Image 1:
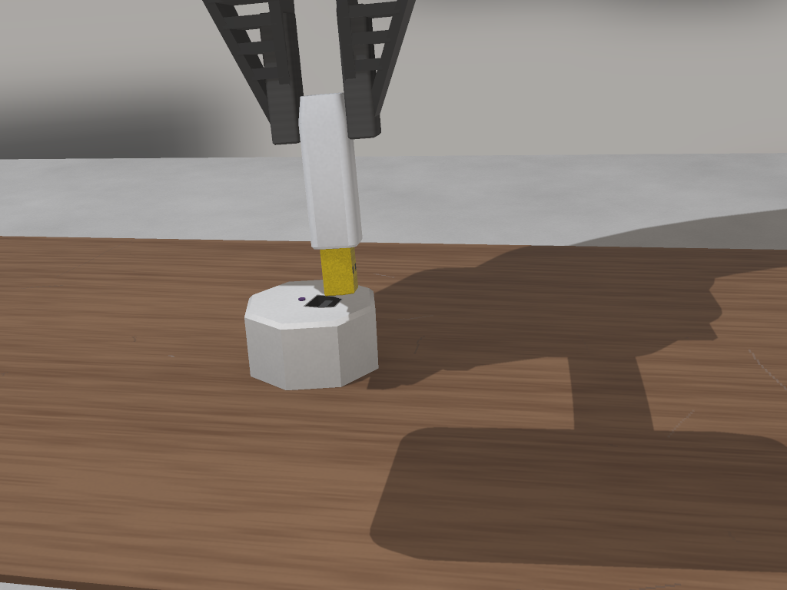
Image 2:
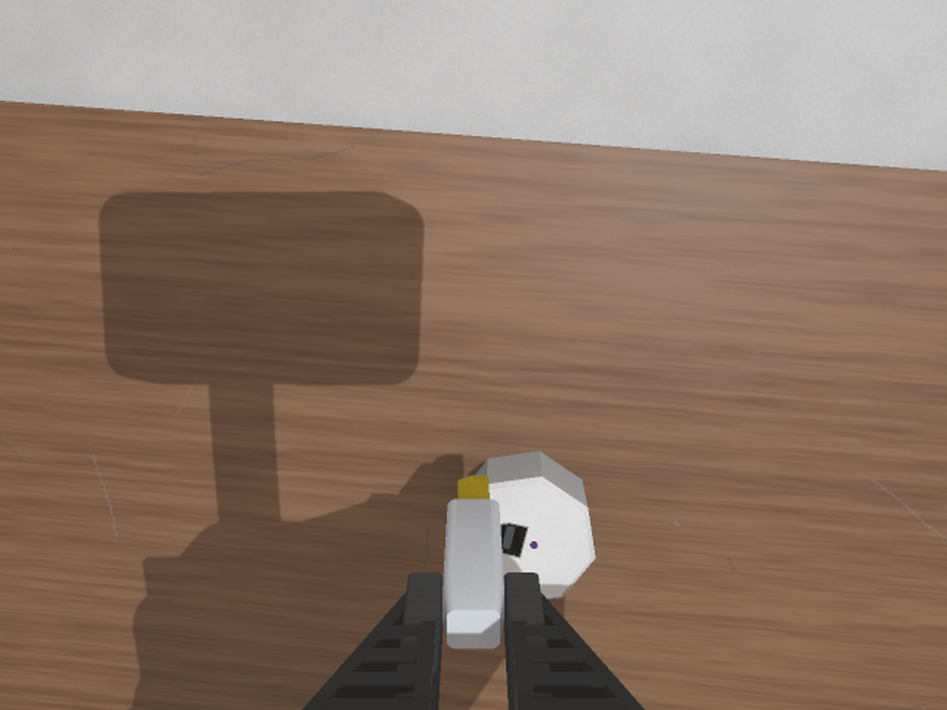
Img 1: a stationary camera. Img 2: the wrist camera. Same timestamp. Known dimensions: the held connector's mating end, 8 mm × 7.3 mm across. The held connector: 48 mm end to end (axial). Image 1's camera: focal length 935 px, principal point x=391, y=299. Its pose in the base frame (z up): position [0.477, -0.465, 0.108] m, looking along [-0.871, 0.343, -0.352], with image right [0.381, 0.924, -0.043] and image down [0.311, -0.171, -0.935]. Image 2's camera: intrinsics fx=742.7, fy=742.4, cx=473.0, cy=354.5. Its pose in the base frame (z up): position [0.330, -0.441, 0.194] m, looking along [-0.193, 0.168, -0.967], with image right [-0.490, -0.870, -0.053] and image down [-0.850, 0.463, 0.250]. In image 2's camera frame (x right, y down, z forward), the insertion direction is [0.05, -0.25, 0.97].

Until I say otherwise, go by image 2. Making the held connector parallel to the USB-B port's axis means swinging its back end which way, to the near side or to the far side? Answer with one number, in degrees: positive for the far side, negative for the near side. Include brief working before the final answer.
If it were straight, the held connector would be seen about 25° from end-on
It's seen about 31° from end-on
Its back end leans 31 - 25 = 6° to the far side, so its tip points to the near side
So: -6
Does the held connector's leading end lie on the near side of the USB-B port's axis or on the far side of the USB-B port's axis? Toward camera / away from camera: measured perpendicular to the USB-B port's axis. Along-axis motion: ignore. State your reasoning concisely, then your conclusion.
Image 2: tip at x=473, y=489, USB-B port at x=508, y=539
Image 1: tip at x=342, y=291, USB-B port at x=324, y=301
Let g be the gap along the axis, d the offset away from image 2's camera, and s the offset to the right in image 2
s ≈ -9.5 mm
In image 2 it looks -11.3 mm out along the axis: 0.48 g + 0.88 d + 0.04 s = -11.3
In image 1 it looks 2.2 mm out along the axis: 0.94 g + 0.34 d + 0.09 s = 2.2
Solving: g = 9.6 mm, d = -17.7 mm
So: Near side
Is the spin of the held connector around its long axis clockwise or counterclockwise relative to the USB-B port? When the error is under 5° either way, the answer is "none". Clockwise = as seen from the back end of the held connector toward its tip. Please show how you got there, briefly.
Across its tip, its midline runs from x=458, y=489 to x=488, y=489
Matched to the USB-B port, that would run from x=458, y=487 to x=488, y=492
So it's rolled about 12° counterclockwise
So: Counterclockwise
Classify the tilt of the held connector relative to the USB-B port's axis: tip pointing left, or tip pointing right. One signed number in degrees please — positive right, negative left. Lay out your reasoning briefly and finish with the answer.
Tip at x=473, y=489
30 mm back along its center line: x=473, y=566
If it were straight, that would be at x=465, y=552
The difference has a component of 8.6 px right
At about 4.92 px/mm, that's 8.6 / 4.92 = 1.7 mm
Its back end leans asin(1.7 / 30) = 3° that way, so its tip points left
So: -3
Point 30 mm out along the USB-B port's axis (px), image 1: x=316, y=194
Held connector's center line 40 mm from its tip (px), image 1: x=326, y=130
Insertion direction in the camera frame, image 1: [0.04, 0.93, 0.35]
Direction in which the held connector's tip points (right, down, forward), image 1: [0.08, 0.97, 0.25]
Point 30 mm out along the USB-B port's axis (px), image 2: x=507, y=605
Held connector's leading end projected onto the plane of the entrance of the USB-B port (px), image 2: x=475, y=473
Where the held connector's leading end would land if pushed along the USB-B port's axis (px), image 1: x=344, y=327
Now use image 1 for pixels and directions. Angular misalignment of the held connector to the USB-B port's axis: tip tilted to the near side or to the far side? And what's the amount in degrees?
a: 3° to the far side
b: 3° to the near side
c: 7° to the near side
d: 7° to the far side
c
